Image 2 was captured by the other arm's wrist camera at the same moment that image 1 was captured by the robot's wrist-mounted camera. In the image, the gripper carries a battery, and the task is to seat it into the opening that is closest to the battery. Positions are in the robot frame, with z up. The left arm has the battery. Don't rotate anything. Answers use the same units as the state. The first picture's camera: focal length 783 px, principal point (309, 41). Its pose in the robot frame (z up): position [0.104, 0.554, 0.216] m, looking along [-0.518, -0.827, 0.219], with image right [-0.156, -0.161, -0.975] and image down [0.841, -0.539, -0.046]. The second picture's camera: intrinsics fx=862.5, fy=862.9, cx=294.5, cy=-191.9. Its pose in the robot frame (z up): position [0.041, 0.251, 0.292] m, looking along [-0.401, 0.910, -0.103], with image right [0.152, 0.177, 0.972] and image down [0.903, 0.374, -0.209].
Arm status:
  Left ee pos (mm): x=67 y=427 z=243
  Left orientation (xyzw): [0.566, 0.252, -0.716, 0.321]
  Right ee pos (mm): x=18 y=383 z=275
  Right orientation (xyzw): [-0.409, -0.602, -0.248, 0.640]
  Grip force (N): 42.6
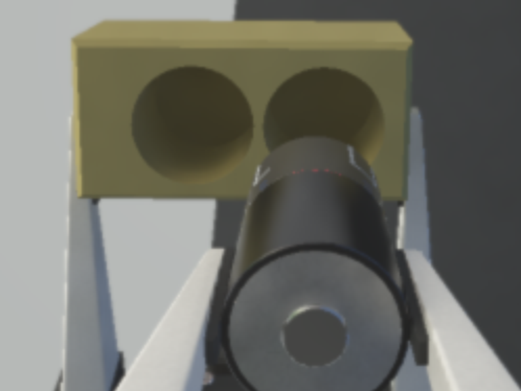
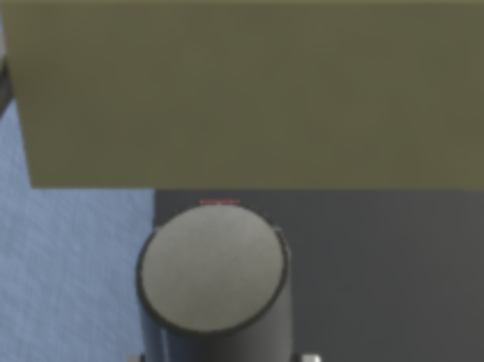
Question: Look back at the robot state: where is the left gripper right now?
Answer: x=67 y=427 z=243

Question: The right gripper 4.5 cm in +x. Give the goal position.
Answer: x=63 y=383 z=275

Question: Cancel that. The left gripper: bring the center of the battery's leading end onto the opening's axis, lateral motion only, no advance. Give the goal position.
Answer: x=62 y=431 z=241

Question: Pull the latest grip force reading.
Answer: 42.6 N
